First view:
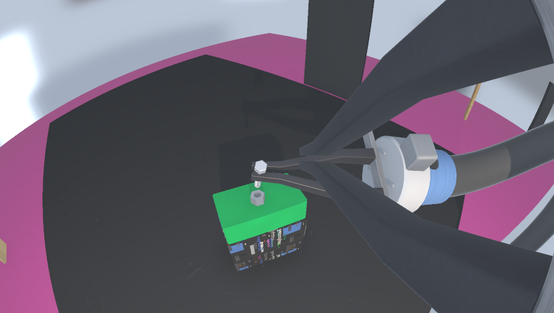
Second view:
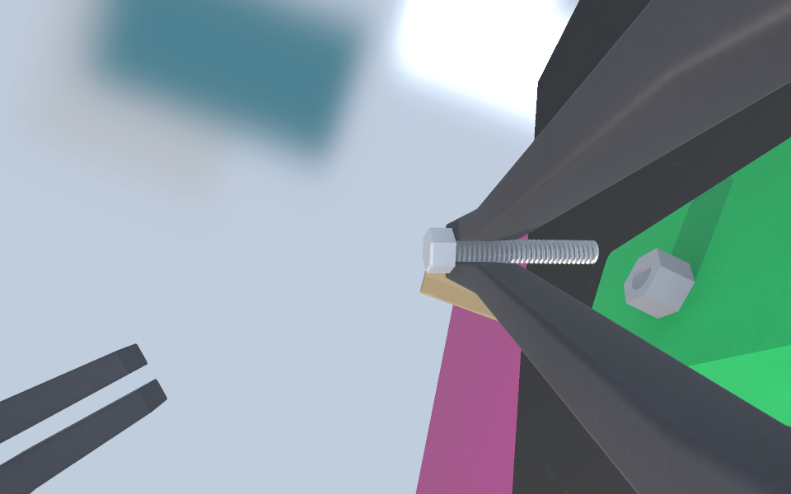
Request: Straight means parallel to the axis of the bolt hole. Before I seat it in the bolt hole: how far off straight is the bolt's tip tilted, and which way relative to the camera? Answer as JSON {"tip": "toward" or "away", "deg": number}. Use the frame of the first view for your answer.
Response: {"tip": "away", "deg": 26}
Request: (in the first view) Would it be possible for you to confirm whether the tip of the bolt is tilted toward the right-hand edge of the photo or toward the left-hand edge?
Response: It is tilted toward the left-hand edge.
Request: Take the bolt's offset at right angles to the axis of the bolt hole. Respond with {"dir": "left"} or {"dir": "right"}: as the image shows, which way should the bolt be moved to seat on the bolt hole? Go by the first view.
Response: {"dir": "left"}
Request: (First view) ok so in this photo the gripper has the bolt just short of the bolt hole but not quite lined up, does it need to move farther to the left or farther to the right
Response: farther to the left
